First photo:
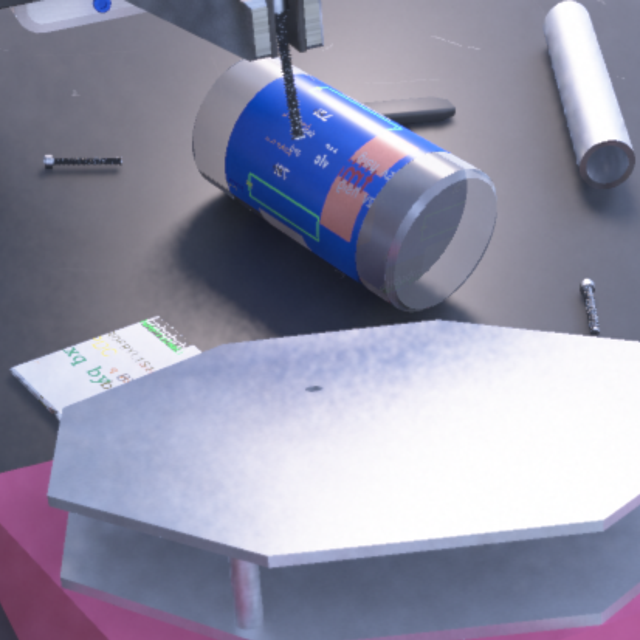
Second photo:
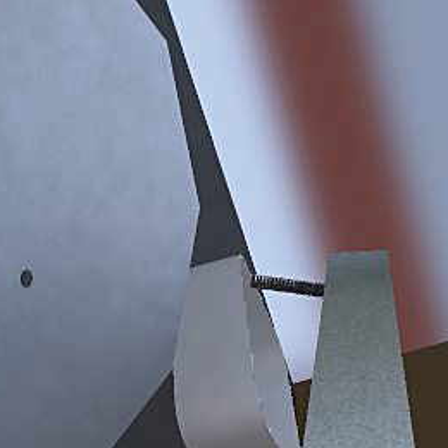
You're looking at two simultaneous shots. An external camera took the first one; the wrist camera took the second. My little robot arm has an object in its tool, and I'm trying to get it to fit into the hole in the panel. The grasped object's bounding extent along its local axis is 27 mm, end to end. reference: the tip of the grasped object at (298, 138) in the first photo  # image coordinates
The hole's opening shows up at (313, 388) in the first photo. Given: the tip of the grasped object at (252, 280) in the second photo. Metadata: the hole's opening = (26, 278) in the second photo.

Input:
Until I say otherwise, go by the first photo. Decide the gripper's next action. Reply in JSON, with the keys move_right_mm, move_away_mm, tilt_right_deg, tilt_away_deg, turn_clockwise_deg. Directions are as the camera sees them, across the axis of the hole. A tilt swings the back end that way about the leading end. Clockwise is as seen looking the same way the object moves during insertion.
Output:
{"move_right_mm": -0.5, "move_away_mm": -0.5, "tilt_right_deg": 5, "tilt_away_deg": -4, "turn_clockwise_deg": 0}
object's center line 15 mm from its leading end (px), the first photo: (286, 62)
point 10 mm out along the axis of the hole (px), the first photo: (310, 344)
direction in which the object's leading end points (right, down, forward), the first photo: [0.19, 0.92, 0.33]
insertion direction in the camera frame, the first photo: [0.11, 0.91, 0.40]
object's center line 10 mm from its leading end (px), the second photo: (298, 287)
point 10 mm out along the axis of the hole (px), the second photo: (66, 279)
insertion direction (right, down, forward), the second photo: [-0.97, 0.00, 0.24]
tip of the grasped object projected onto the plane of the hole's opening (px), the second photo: (24, 277)
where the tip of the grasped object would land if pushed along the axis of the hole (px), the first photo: (315, 388)
